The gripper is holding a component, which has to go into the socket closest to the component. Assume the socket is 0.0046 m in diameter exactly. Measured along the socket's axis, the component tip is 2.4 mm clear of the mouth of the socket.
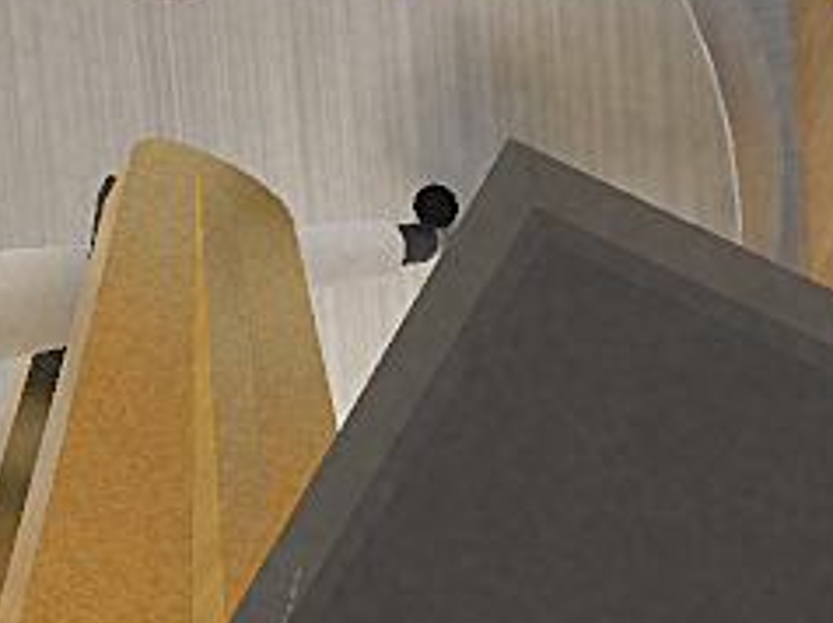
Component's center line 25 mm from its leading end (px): (294, 261)
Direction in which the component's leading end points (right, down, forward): [0.55, -0.08, 0.83]
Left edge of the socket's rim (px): (413, 205)
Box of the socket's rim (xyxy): [413, 184, 458, 229]
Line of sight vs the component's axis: 27°
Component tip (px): (421, 242)
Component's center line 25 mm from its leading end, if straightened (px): (344, 295)
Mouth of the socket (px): (435, 206)
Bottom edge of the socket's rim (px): (435, 229)

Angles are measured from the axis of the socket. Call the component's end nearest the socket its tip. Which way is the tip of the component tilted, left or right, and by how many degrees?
Right, 11 degrees

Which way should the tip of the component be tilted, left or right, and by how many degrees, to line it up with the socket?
Left, 11 degrees
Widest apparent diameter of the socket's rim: 46 px
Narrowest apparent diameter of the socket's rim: 44 px

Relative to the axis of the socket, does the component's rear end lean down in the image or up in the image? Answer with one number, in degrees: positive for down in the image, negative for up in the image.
-6

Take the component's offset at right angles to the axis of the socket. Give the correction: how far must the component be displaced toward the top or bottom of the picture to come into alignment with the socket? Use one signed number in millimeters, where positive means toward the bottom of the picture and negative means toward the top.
-3.2 mm

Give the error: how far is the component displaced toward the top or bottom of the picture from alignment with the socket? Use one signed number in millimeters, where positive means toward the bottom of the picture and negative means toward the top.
+3.2 mm
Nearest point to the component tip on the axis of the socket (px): (429, 211)
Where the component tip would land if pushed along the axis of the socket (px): (427, 237)
